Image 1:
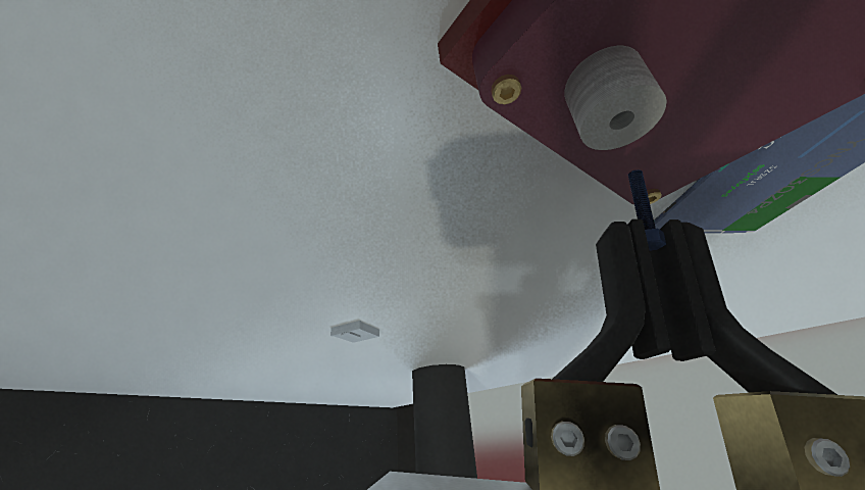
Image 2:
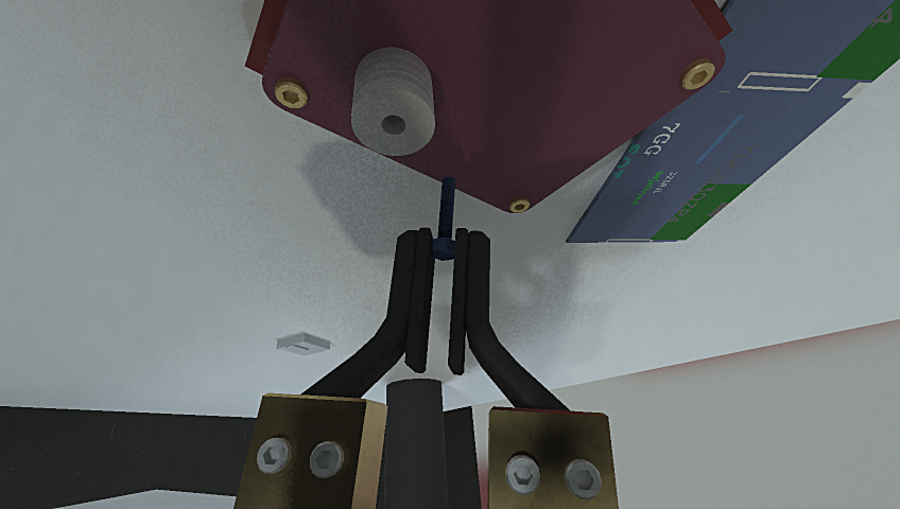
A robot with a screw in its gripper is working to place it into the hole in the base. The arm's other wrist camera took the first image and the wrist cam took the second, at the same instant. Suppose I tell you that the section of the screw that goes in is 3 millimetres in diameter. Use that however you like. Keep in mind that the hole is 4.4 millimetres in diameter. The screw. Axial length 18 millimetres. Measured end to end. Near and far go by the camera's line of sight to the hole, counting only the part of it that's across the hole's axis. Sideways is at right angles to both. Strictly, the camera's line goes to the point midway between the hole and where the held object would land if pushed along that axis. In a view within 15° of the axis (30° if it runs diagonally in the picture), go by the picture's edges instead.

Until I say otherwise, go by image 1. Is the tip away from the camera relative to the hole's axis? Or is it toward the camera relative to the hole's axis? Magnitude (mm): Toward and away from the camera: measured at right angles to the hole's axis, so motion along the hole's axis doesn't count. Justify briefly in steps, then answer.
Image 1: tip at [635, 173], hole at [621, 120]
Image 2: tip at [448, 180], hole at [393, 125]
Let g be the gap along the axis, d the offset away from image 1's camera, and s the offset to the right in image 1
s ≈ -2.0 mm
In image 1 it looks 12.0 mm out along the axis: 0.76 g + 0.65 d + 0.01 s = 12.0
In image 2 it looks 12.0 mm across the axis (right is positive): 0.74 d + 0.67 s = 12.0
Solving: g = 0.4 mm, d = 18.0 mm
So: 18.0 mm away

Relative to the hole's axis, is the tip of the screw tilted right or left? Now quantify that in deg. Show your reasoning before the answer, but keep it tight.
Tip at [635, 173]
10 mm back along its center line: [643, 211]
If it were straight, that would be at [652, 208]
The difference has a component of 8.8 px left
At about 5.43 px/mm, that's 8.8 / 5.43 = 1.6 mm
Its back end leans asin(1.6 / 10) = 9° that way, so its tip points right
So: 9 degrees right

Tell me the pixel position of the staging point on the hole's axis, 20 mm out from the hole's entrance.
[664, 204]

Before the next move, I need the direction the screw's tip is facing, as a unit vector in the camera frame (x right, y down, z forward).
[0.06, -0.90, 0.42]

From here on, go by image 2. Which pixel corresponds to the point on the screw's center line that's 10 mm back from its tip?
[446, 219]

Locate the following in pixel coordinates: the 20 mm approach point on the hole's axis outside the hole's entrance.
[393, 212]

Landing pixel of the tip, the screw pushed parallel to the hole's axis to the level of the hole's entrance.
[448, 178]

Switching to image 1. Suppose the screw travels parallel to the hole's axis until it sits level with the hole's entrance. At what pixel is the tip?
[634, 172]

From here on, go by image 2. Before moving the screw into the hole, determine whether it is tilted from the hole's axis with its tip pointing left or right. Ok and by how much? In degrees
7 degrees right

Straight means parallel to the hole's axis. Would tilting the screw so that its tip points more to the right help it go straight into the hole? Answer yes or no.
no
